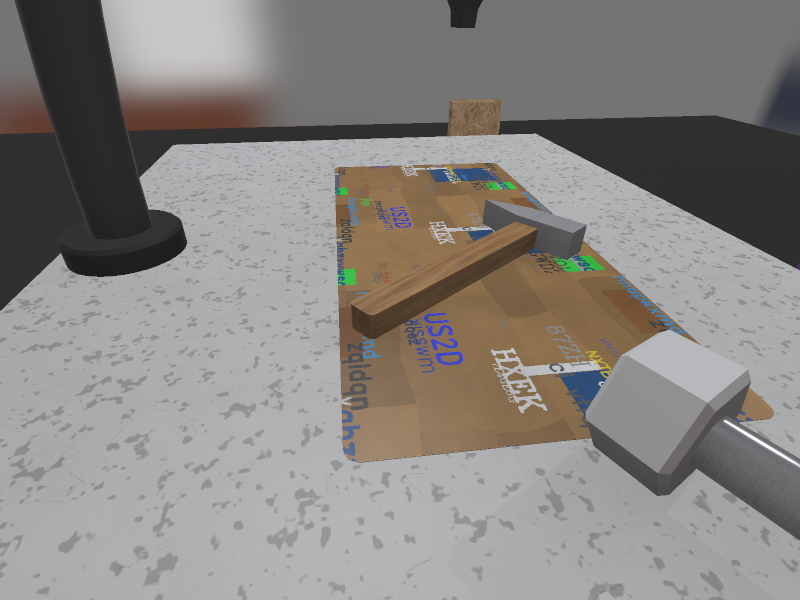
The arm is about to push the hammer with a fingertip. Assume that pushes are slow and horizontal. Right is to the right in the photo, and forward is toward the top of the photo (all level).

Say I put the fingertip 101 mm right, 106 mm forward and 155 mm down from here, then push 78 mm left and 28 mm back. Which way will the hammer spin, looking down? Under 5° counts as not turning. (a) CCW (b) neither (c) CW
a
